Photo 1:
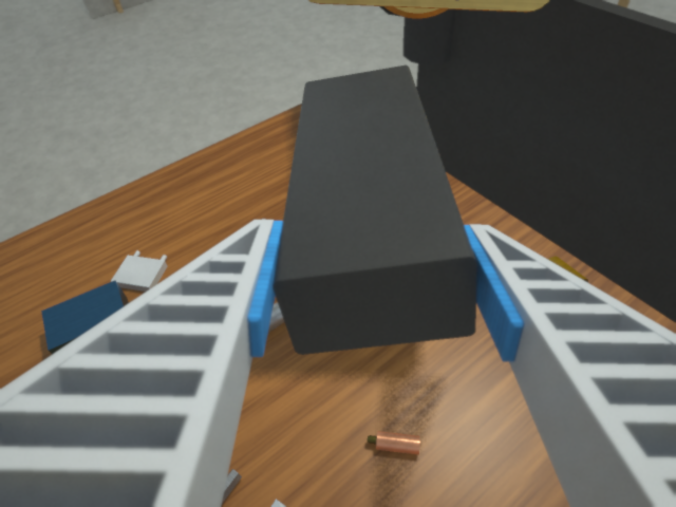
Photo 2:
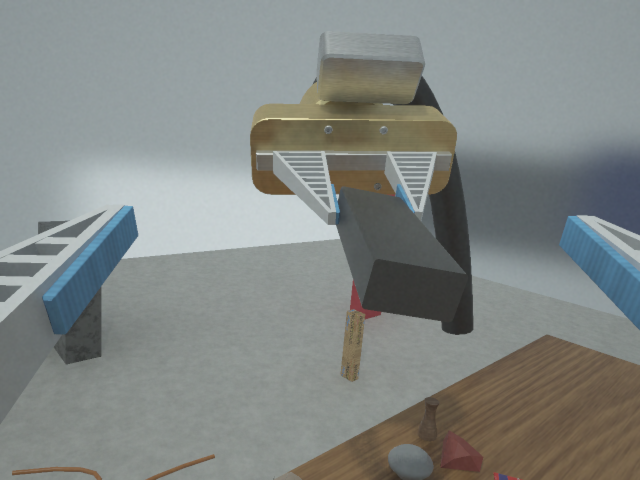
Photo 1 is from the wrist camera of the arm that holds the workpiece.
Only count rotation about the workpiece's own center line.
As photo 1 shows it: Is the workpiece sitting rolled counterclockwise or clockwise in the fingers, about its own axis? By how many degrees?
counterclockwise, 11°
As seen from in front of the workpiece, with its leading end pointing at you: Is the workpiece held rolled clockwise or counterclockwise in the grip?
clockwise
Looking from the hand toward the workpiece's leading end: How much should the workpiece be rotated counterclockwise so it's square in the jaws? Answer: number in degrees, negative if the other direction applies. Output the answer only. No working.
-11
